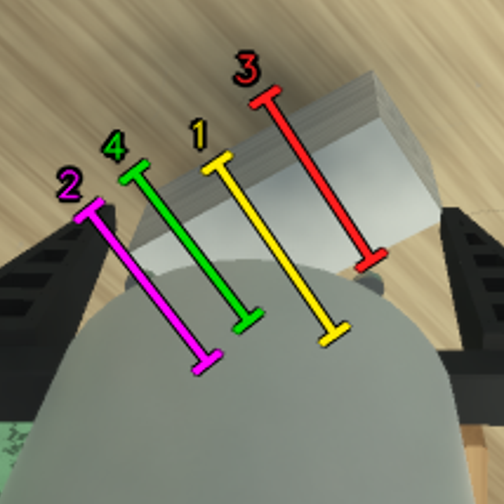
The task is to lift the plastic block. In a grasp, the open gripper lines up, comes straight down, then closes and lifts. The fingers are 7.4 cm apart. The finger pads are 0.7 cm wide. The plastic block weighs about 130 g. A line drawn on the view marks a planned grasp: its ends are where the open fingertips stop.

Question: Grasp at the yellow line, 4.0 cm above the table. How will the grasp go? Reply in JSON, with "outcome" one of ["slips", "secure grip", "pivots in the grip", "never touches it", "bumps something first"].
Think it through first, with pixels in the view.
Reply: Open fingertips: (217, 163) and (334, 334)
Way in: clear.
Between the pads: nothing. They close 0.3 cm short of it.
Answer: {"outcome": "never touches it"}
